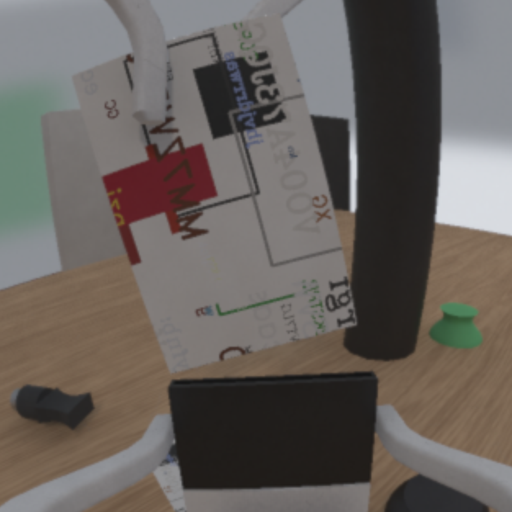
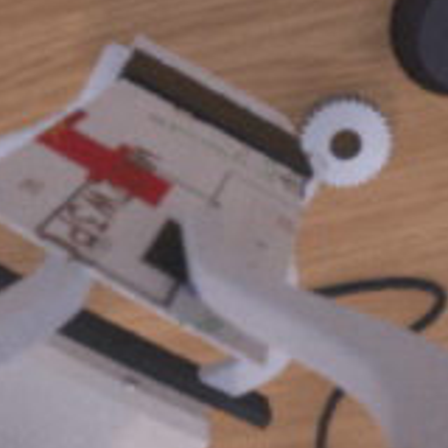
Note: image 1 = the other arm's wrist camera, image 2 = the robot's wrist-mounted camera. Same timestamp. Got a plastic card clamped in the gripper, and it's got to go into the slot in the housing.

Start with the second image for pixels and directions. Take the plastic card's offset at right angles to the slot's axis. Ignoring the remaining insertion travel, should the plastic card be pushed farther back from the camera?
Yes.
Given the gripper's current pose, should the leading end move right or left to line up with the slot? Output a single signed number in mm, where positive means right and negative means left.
+0.7
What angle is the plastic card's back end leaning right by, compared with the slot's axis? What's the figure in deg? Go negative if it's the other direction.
-13
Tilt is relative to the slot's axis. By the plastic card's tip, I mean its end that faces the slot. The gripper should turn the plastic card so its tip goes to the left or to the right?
So the tip goes to the left.
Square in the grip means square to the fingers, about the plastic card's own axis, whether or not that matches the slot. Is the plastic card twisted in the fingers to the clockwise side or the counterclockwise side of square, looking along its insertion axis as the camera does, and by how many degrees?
the clockwise side, 28 degrees
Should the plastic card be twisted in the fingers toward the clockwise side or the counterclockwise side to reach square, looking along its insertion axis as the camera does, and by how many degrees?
the counterclockwise side, 28 degrees
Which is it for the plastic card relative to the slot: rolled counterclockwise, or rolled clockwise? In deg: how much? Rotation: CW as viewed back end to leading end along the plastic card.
4 degrees counterclockwise
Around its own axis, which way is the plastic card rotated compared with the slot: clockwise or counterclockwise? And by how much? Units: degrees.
4 degrees counterclockwise
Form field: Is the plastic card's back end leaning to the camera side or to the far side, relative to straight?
The back end leans 3° to the camera side.
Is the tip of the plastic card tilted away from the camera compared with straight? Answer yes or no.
yes
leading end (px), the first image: (263,349)
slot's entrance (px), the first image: (272,378)
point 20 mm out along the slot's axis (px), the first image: (269,308)
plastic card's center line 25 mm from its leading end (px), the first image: (238,263)
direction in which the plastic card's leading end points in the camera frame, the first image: [0.26, 0.88, 0.40]
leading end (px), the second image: (214,130)
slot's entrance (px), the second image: (217,130)
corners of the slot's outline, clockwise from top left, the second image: (127,74), (308,175), (303,184), (122,84)
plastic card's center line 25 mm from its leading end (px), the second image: (193,159)
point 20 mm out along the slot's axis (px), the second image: (221,154)
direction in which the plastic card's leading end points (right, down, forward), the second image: [0.31, -0.24, 0.92]
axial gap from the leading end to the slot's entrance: 8.2 mm
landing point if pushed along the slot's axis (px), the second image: (213,121)
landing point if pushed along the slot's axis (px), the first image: (264,376)
